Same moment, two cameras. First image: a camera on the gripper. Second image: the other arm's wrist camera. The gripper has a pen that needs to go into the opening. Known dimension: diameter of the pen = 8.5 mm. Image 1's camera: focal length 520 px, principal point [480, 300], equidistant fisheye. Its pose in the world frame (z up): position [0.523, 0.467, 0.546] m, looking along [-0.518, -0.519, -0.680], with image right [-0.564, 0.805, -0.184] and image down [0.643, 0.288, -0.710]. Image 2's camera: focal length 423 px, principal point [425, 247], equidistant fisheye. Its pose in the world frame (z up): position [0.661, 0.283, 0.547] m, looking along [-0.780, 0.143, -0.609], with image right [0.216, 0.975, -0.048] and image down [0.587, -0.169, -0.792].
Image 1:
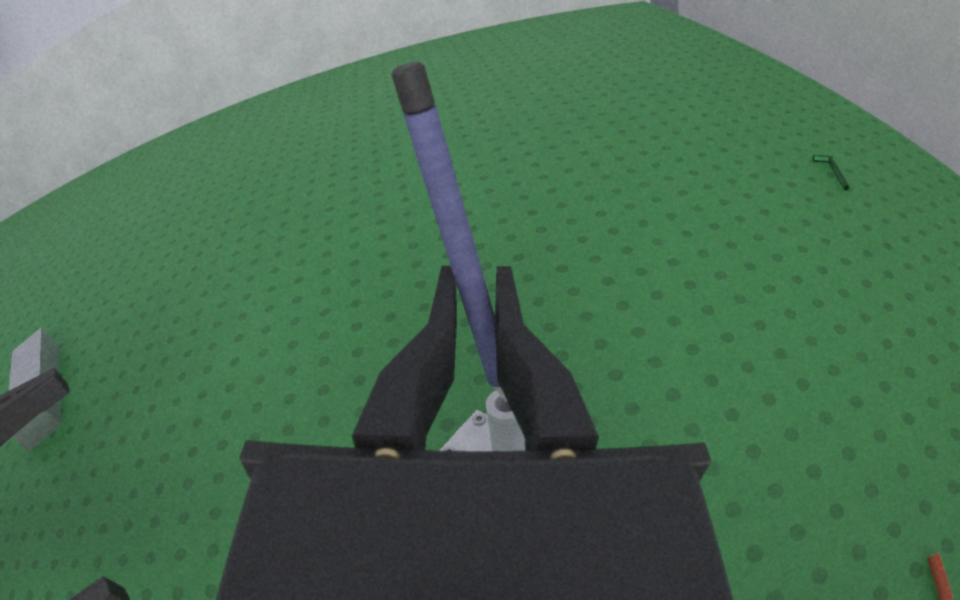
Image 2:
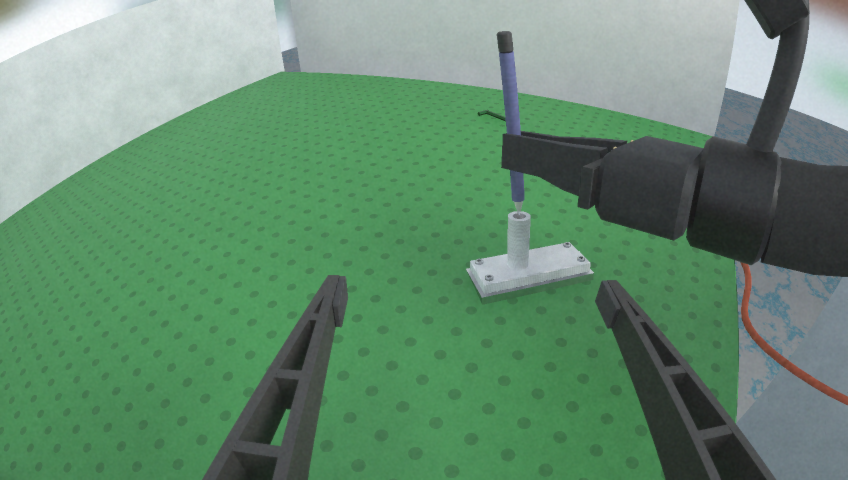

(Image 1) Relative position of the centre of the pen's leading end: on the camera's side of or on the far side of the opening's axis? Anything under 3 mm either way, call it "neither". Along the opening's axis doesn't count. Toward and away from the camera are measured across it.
neither
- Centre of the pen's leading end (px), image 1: [506, 400]
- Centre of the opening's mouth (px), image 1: [506, 403]
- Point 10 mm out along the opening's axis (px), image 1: [504, 384]
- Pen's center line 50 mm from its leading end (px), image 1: [474, 293]
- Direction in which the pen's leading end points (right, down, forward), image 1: [0.23, 0.78, 0.59]
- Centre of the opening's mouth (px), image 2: [519, 216]
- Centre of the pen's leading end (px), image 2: [519, 214]
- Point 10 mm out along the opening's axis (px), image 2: [519, 202]
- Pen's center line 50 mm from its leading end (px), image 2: [514, 145]
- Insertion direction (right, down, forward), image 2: [0.08, 0.87, 0.49]
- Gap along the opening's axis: 0.1 cm
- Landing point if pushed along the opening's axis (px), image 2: [519, 216]
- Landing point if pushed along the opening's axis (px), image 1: [506, 402]
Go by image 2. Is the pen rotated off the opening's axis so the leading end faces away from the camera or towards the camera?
Away
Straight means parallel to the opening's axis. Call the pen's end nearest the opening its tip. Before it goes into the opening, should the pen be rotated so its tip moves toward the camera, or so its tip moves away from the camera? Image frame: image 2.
It should be rotated so its tip moves toward the camera.
